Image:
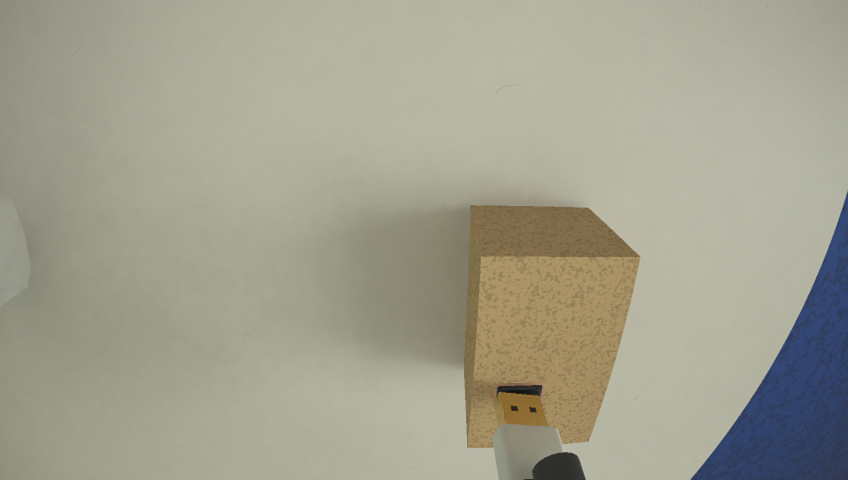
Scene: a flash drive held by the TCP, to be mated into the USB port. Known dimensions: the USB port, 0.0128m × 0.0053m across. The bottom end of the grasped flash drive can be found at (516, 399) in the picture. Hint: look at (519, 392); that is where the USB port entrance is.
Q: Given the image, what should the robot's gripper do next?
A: Tilt the flash drive's back end 2° left and 5° closer to the camera, pivoting on its tip. Roll it 14° counterclockwise, as seen from its back end. Move the flash drive 1.1 mm right and 1.1 mm farther from the camera. Then push it straight in.

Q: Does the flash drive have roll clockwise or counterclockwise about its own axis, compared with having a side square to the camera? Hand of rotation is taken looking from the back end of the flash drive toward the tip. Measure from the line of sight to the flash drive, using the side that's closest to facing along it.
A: Clockwise
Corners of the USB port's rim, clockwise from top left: (497, 386), (543, 384), (540, 398), (495, 399)
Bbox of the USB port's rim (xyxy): [495, 384, 543, 399]
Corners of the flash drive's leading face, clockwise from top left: (498, 391), (539, 395), (533, 406), (493, 402)
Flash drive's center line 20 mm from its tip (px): (531, 459)
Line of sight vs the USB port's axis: 44°
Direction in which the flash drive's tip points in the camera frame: [-0.01, -0.43, 0.90]
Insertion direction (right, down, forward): [0.05, -0.36, 0.93]
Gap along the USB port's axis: 3.5 mm
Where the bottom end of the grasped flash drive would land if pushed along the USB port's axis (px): (514, 390)
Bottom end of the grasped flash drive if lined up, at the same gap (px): (520, 401)
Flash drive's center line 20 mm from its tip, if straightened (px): (527, 455)
